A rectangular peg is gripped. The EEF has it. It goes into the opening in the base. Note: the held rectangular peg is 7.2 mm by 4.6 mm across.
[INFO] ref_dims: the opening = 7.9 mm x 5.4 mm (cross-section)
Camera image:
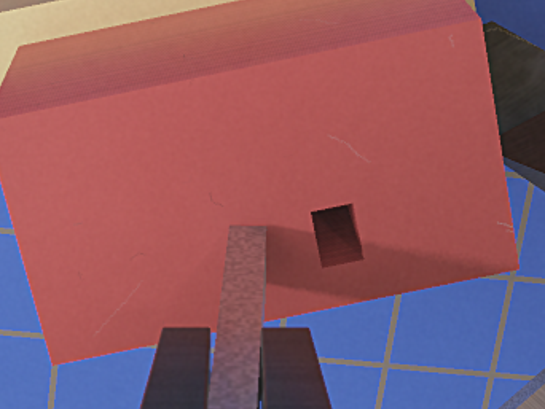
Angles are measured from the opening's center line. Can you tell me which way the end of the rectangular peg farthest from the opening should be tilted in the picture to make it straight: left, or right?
Right
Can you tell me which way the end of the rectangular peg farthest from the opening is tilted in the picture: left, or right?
Left
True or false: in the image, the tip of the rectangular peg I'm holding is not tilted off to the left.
True
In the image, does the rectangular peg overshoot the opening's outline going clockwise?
Yes.
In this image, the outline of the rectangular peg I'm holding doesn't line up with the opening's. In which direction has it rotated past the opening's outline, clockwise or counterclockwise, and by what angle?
Clockwise, 11°.
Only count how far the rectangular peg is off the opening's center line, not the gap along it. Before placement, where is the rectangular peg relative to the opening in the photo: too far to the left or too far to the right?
It's too far to the left.
